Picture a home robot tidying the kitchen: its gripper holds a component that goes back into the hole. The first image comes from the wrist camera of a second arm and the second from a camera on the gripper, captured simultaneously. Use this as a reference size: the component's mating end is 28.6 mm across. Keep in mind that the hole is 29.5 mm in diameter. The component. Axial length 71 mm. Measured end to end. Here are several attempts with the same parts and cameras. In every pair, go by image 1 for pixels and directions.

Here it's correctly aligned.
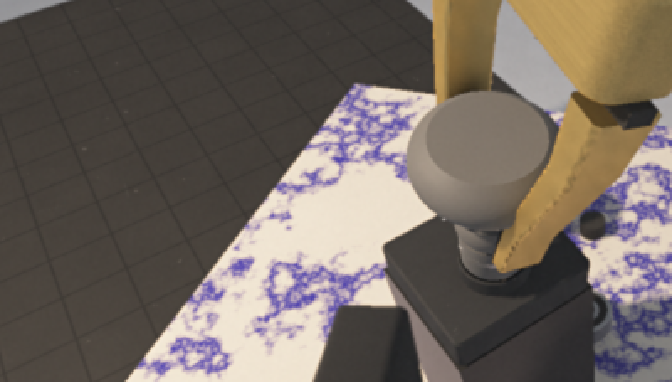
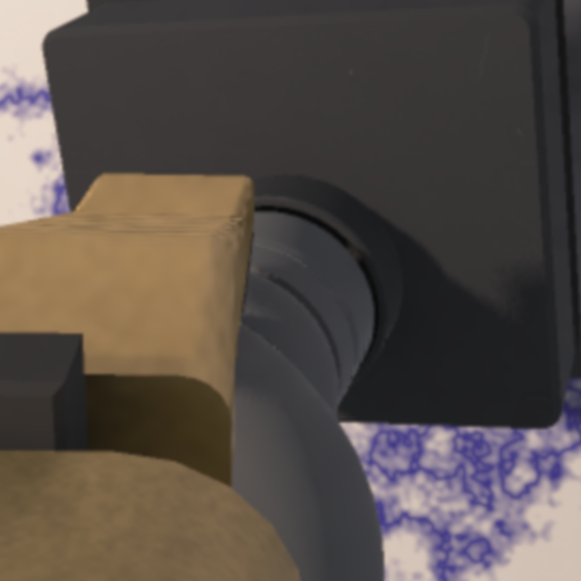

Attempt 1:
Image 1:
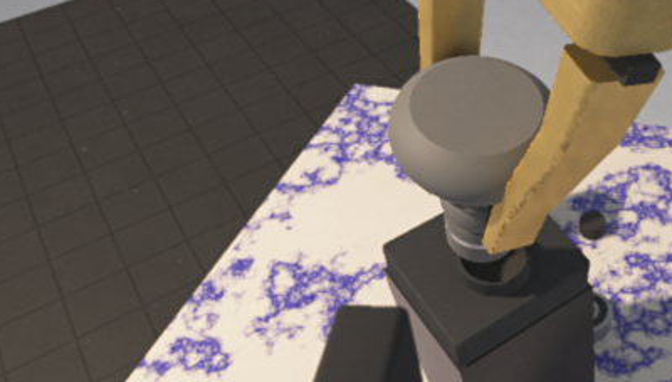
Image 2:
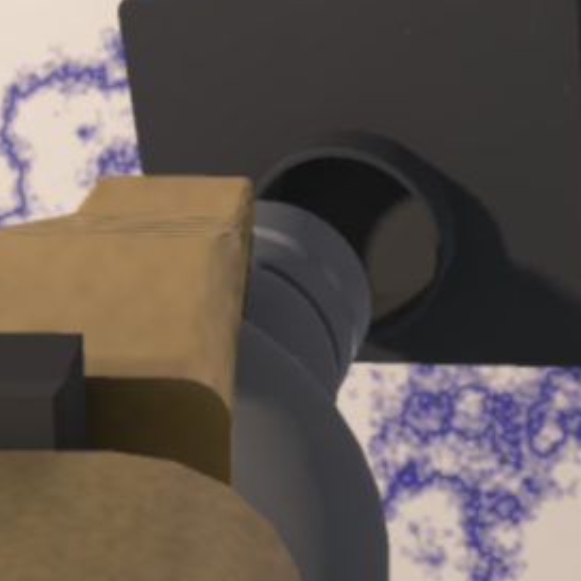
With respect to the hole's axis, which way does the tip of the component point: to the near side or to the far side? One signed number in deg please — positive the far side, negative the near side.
1

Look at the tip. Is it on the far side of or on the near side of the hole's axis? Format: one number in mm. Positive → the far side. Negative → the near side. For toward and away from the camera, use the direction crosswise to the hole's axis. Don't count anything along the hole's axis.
-2.2
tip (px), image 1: (482, 234)
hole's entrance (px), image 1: (493, 253)
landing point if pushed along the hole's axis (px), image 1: (483, 258)
